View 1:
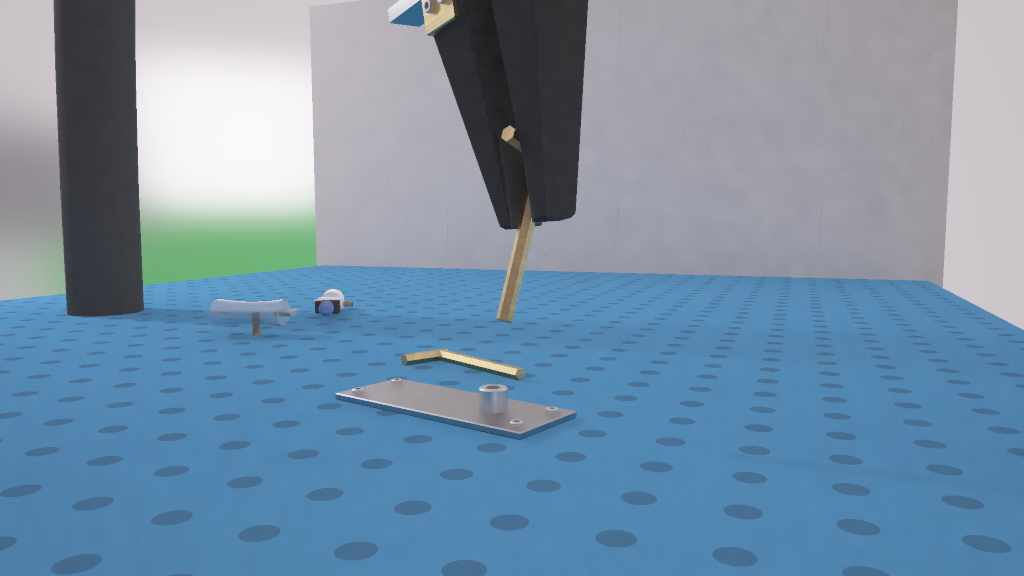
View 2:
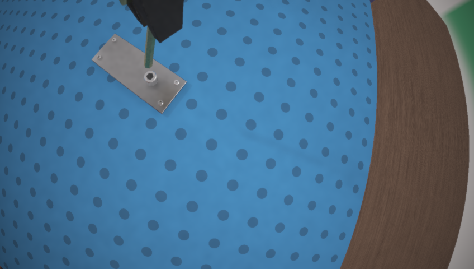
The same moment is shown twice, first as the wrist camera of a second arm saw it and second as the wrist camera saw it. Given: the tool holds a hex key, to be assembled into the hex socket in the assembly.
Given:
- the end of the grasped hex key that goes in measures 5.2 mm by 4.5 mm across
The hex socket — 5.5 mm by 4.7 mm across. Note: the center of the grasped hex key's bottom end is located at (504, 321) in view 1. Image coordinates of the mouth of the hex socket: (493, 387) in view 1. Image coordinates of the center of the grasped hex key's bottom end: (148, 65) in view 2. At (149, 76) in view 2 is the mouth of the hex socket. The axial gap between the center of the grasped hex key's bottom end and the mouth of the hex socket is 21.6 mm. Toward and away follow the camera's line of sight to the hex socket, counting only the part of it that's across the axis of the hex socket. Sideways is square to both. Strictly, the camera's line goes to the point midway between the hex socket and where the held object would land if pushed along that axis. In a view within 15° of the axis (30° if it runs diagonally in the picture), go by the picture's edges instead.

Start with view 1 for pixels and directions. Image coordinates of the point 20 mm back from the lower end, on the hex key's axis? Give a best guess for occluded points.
(518, 260)
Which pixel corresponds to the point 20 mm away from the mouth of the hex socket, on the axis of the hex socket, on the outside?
(493, 325)
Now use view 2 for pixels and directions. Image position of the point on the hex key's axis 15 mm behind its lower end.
(149, 48)
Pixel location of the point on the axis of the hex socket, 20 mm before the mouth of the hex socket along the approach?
(143, 63)
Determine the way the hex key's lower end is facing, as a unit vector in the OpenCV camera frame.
[-0.39, 0.37, 0.84]
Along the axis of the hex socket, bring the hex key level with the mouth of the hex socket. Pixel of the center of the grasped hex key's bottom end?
(154, 79)
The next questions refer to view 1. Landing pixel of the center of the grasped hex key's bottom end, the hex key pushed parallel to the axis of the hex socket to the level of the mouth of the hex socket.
(504, 389)
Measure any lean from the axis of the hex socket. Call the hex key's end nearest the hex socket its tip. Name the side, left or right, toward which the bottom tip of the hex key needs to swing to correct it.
right
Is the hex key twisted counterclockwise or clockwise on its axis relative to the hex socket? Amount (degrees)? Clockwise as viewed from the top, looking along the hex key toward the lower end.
Unclear from this view: somewhere between 24.0° clockwise and 4.0° counterclockwise. I'd look again from closer, or from another side.
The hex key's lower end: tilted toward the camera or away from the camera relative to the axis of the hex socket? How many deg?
14.0° toward
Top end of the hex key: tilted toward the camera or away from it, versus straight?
Away
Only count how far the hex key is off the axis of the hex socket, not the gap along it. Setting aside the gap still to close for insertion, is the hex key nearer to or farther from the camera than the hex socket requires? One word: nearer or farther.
nearer
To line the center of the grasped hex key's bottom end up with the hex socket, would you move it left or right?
left
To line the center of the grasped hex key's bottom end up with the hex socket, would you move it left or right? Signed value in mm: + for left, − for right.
3.4
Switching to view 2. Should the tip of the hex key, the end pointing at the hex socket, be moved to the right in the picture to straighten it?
Yes
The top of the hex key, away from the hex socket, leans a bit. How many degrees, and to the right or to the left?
18.2° to the right
